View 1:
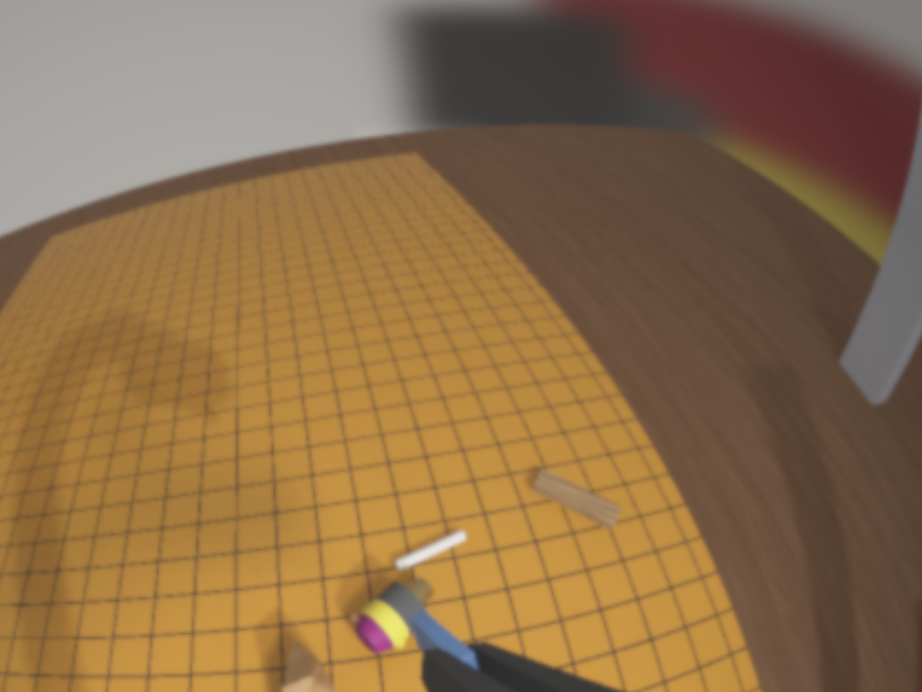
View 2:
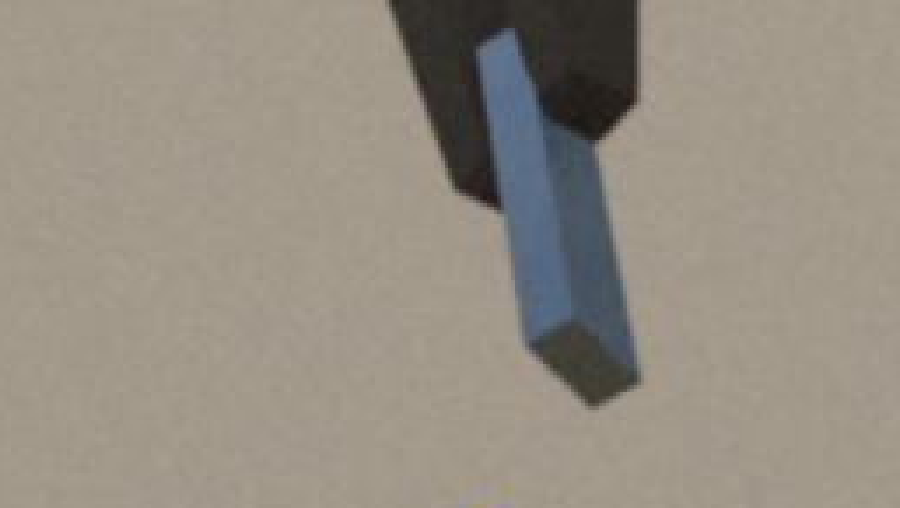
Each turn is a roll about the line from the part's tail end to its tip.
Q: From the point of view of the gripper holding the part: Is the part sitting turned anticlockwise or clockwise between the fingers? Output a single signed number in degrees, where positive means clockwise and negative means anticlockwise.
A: -18
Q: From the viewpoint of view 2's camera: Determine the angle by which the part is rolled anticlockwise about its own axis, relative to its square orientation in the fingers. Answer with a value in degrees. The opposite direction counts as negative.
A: -18
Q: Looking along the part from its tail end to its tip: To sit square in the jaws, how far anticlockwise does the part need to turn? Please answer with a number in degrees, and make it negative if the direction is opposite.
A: -18
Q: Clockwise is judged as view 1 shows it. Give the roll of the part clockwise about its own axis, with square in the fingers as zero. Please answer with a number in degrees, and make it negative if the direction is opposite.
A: -18
